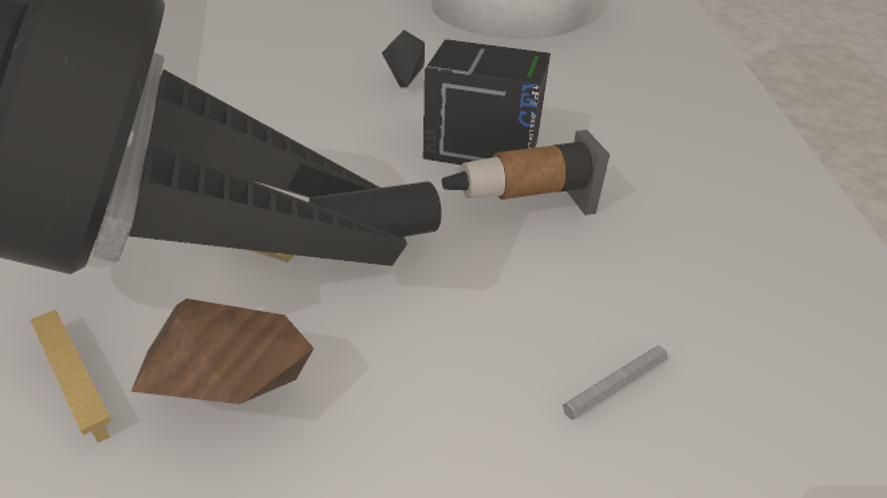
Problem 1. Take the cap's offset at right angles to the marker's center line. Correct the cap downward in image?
No

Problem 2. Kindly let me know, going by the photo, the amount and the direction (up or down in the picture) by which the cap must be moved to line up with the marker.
Up, 8 mm

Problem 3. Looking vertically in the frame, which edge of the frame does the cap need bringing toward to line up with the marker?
The top edge

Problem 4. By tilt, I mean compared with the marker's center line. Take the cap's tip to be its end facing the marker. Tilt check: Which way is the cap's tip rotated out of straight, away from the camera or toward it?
The tip is rotated 9° away from the camera.

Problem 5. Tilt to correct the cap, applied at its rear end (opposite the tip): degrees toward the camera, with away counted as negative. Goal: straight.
-9°

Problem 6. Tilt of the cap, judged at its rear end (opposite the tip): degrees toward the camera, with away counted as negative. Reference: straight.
9°

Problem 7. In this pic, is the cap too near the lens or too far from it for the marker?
Too near

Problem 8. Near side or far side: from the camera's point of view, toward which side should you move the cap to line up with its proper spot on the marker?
Far side
